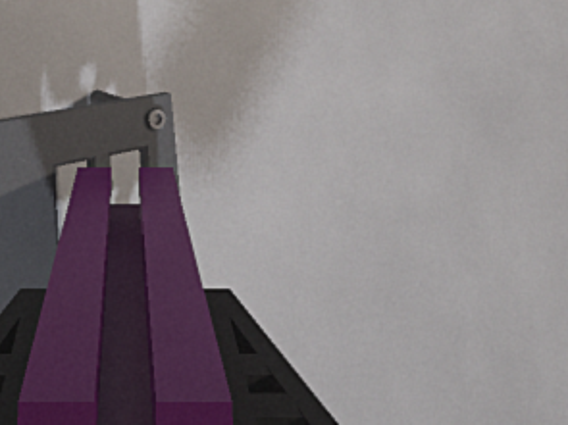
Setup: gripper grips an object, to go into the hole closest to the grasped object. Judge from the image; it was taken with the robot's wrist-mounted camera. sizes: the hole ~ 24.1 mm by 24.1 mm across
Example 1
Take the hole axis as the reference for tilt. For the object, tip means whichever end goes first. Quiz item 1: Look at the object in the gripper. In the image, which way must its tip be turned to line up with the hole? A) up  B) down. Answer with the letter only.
B
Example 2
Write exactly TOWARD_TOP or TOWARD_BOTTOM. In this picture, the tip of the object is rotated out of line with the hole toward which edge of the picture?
TOWARD_TOP
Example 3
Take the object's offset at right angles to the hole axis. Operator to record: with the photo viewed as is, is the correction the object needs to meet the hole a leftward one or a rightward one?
Leftward
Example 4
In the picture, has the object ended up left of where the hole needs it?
No
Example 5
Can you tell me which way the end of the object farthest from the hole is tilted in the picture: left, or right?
Left
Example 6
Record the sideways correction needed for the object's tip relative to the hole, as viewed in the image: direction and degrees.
Left, 23.9°
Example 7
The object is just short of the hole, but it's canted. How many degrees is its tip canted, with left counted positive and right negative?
-23.9°
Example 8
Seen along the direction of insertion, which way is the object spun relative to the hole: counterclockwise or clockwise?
It's spun clockwise.
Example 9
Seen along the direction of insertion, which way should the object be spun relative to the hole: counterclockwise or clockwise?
It should be spun counterclockwise.
